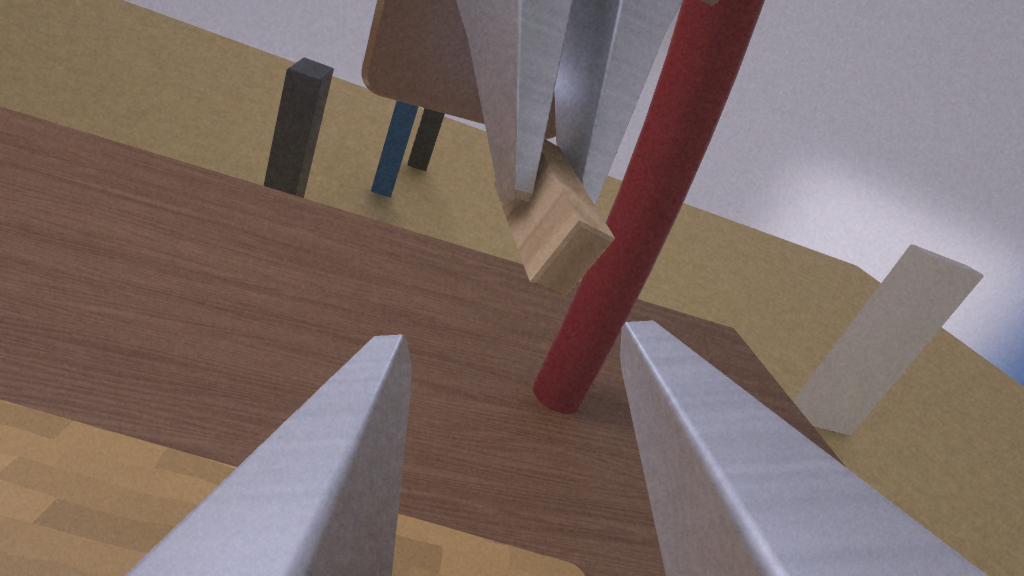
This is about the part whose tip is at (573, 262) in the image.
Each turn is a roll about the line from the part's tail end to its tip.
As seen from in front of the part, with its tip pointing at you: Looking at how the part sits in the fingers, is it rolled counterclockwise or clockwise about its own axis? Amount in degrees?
11° clockwise
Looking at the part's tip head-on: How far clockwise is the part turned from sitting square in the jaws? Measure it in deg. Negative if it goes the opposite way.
11
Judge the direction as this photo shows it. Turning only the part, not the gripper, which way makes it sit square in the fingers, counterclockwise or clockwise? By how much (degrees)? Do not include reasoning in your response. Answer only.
11° counterclockwise
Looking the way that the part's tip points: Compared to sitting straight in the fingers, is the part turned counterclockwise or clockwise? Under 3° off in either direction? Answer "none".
counterclockwise
